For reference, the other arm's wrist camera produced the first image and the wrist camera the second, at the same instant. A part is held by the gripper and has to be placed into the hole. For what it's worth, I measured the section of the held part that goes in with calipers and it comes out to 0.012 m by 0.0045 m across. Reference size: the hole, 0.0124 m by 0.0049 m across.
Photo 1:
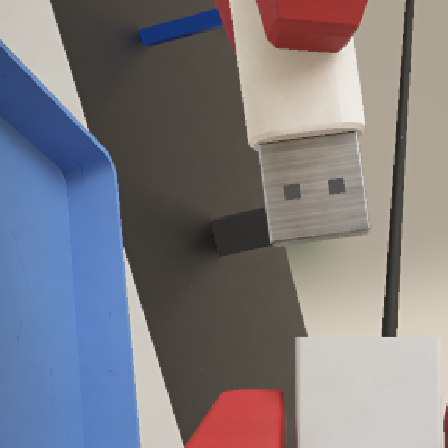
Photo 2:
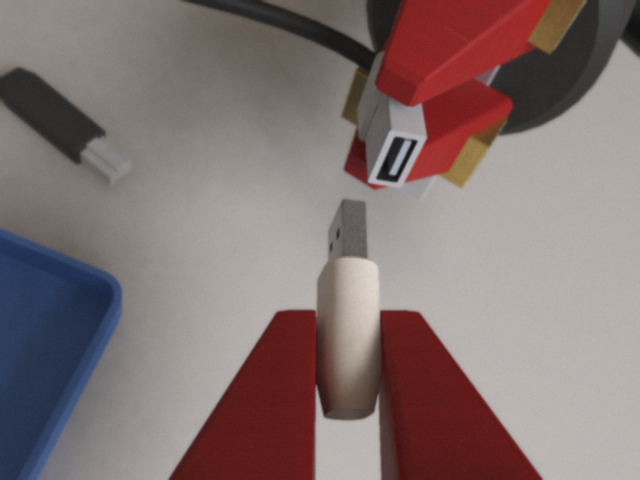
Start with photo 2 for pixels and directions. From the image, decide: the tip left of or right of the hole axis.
left
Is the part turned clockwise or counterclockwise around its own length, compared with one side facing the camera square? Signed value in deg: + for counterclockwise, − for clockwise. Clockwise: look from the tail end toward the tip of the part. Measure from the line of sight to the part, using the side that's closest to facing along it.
-15
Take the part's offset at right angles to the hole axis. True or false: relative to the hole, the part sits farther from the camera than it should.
True
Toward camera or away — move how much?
2 mm toward the camera.
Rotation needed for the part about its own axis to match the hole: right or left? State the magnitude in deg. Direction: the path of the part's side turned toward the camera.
0°
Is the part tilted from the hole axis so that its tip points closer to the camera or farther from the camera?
closer
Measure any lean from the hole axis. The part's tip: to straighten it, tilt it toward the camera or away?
Away, by 8°.
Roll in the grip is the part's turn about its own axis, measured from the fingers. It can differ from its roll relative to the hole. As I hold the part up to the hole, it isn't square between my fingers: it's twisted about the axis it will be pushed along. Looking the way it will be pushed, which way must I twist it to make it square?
Counterclockwise
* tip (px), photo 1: (320, 238)
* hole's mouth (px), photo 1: (367, 337)
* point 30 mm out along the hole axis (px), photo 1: (365, 65)
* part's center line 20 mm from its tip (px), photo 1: (299, 76)
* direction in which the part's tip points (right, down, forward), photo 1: [0.13, 0.99, -0.04]
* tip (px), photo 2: (346, 216)
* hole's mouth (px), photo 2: (396, 160)
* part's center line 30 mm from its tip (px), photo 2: (347, 370)
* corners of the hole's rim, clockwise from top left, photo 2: (394, 136), (418, 140), (397, 183), (375, 179)
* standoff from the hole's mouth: 12 mm
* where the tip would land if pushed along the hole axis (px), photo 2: (344, 170)
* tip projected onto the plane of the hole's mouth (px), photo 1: (321, 339)
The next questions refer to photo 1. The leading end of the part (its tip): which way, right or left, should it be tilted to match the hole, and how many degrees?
Left, 8°
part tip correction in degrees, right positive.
-8
